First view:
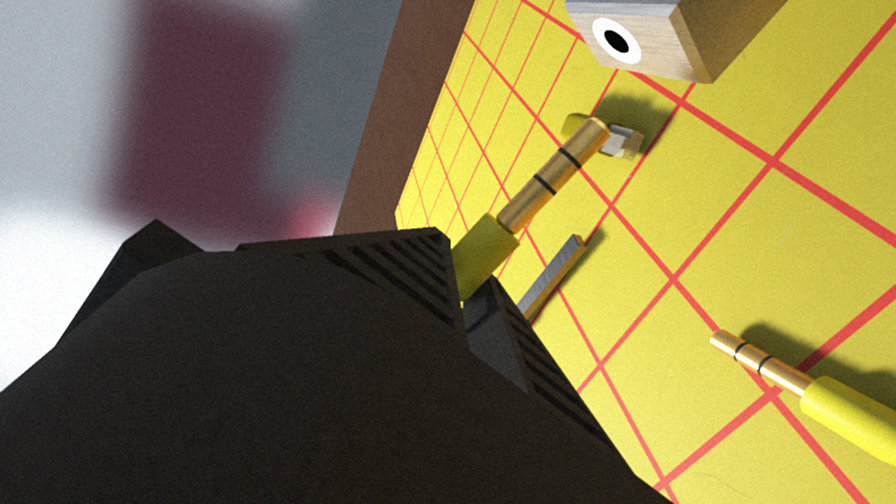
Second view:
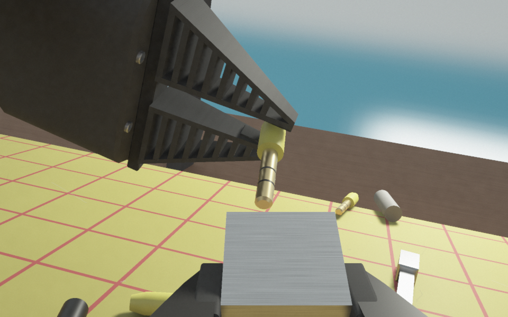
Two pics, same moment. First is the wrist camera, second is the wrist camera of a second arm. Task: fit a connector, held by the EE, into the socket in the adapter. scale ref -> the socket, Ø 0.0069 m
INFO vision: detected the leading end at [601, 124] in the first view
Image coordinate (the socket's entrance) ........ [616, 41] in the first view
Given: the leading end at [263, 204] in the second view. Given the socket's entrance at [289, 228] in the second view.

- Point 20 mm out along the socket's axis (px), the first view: [553, 113]
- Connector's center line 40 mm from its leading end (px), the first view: [473, 259]
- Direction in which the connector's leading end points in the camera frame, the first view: [0.67, -0.72, -0.20]
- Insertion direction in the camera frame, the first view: [0.66, -0.75, -0.09]
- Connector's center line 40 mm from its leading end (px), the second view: [272, 138]
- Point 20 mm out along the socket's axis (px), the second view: [286, 184]
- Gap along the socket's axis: 16.0 mm
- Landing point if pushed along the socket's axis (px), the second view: [264, 240]
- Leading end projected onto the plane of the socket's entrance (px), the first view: [654, 65]
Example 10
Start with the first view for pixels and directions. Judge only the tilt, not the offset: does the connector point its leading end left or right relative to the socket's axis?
Right
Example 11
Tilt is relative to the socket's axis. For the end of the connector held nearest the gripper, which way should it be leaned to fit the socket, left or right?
right
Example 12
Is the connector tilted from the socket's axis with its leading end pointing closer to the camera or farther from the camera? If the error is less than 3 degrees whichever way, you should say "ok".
Closer
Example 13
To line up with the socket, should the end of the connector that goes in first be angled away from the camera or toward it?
away
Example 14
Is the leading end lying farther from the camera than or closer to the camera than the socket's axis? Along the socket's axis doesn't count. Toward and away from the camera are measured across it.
Closer
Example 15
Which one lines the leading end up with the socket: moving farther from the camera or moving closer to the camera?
Farther
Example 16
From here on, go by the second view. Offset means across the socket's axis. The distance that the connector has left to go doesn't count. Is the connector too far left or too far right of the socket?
left
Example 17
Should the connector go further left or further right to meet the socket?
right
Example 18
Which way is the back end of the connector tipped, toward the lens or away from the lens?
Away from the lens
